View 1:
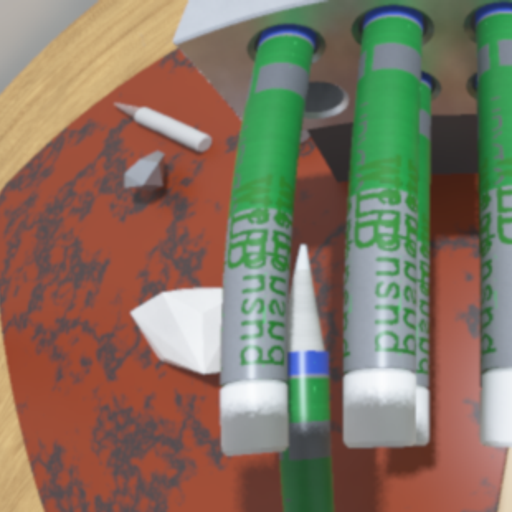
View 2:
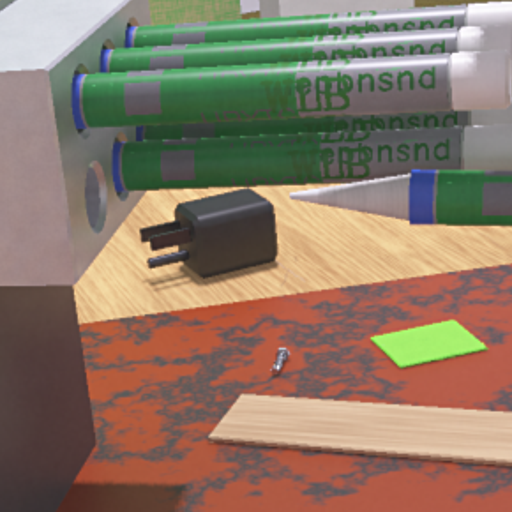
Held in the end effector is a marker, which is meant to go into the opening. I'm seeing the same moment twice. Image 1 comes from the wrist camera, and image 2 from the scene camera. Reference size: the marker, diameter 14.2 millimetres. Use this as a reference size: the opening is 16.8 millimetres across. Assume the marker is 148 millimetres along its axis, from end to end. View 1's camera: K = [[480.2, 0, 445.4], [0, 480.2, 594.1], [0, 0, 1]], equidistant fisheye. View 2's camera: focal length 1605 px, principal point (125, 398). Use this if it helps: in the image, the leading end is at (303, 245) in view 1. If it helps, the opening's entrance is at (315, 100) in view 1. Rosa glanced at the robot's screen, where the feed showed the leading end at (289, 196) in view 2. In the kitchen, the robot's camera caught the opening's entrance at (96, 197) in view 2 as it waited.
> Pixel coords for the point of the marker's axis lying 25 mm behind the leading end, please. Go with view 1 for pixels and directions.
(302, 330)
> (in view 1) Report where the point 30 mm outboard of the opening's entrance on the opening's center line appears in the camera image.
(306, 174)
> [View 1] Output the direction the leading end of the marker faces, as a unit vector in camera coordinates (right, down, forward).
[0.00, -0.93, -0.36]
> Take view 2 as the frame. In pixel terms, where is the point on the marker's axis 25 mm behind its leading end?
(385, 197)
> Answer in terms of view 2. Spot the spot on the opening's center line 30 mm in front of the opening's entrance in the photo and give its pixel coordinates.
(203, 193)
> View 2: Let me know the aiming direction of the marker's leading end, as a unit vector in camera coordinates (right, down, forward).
[-0.96, -0.04, 0.27]
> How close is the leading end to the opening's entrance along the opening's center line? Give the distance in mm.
53 mm
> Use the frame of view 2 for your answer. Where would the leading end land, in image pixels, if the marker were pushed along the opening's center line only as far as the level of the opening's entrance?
(97, 202)
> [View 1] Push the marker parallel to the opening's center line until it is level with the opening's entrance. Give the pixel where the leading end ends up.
(316, 103)
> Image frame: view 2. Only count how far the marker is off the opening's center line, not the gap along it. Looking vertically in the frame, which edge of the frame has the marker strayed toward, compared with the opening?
The bottom edge
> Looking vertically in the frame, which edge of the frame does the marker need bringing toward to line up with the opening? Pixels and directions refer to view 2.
The top edge
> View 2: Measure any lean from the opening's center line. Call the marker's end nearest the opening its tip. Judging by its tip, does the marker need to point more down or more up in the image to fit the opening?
down
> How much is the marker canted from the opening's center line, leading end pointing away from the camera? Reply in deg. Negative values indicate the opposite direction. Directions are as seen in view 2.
-1.0
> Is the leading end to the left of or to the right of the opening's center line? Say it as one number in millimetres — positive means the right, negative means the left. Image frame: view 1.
1
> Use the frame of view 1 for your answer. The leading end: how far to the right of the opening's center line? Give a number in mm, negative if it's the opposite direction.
1
